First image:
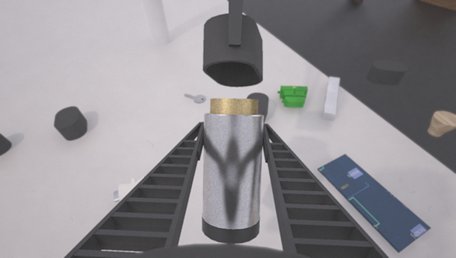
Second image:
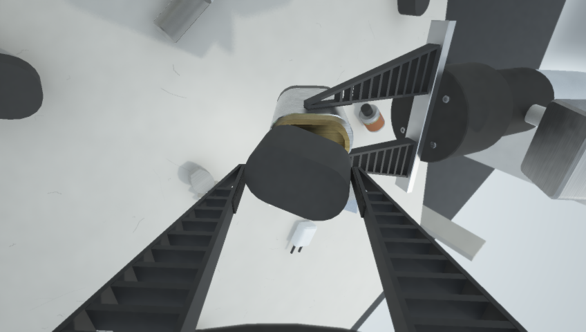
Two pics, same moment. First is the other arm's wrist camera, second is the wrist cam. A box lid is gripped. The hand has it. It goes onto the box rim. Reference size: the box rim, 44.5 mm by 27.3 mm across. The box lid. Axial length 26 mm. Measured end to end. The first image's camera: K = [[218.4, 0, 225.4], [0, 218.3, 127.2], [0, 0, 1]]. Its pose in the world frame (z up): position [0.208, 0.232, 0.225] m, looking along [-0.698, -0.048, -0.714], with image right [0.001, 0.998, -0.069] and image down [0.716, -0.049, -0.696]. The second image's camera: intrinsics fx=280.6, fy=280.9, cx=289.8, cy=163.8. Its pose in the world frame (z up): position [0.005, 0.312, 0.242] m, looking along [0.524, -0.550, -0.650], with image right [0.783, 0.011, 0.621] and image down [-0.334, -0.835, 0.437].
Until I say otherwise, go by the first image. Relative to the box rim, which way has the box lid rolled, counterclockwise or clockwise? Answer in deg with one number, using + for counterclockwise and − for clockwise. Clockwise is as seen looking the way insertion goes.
-17
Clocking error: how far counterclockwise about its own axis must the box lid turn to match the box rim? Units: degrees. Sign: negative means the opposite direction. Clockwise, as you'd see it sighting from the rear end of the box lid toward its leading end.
17
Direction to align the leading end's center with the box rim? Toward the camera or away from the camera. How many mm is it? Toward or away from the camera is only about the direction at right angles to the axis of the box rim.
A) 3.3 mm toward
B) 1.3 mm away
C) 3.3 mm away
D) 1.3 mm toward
A
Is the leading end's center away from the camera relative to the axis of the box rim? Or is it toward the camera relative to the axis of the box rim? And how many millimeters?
Away, 3.3 mm
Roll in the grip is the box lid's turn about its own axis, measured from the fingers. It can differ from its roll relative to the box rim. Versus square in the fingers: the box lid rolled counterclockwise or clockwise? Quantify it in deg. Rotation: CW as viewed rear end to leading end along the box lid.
Clockwise, 17°
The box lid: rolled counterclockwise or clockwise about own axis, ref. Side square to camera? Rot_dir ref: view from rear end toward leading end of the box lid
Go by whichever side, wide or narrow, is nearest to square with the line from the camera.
Clockwise
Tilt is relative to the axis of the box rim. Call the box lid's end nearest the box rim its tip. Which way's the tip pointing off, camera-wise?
Toward the camera.
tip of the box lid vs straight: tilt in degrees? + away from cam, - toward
-11°
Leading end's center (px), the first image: [234, 76]
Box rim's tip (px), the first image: [234, 100]
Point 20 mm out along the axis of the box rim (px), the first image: [235, 66]
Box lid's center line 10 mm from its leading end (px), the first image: [234, 60]
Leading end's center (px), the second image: [305, 159]
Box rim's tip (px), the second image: [310, 147]
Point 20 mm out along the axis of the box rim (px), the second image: [311, 163]
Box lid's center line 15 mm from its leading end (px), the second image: [299, 173]
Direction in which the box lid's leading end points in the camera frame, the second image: [0.23, -0.49, 0.84]
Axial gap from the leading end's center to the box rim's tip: 14.9 mm
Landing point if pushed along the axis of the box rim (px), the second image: [305, 146]
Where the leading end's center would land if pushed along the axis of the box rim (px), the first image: [234, 100]
